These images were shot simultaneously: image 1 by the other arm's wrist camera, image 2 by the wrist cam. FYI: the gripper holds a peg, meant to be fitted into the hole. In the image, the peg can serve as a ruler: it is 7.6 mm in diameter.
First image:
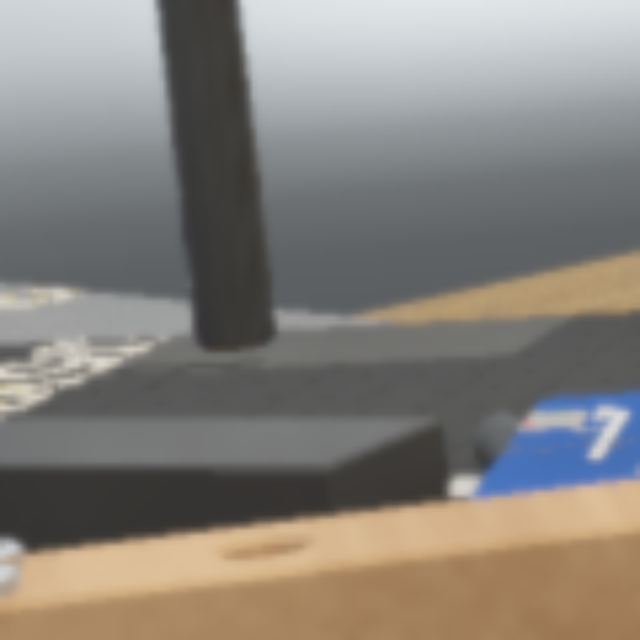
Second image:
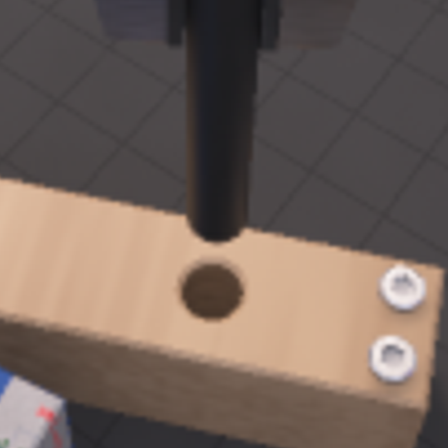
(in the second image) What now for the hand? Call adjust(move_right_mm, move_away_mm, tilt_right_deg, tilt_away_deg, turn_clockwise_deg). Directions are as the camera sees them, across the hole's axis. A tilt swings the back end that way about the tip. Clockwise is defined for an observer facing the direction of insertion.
adjust(-0.2, 0.1, 0, 0, 0)
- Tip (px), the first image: [237, 346]
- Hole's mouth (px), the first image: [263, 546]
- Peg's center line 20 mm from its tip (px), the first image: [212, 128]
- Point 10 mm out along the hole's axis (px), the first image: [250, 440]
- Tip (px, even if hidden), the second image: [217, 219]
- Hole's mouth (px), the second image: [212, 289]
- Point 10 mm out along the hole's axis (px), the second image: [214, 253]
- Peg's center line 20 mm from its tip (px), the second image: [219, 130]
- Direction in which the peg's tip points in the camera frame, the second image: [-0.02, 0.62, 0.79]
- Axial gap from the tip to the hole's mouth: 18.8 mm
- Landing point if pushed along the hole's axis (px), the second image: [214, 290]
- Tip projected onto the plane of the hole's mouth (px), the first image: [261, 546]
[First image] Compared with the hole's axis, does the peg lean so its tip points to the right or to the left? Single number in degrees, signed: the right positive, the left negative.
0
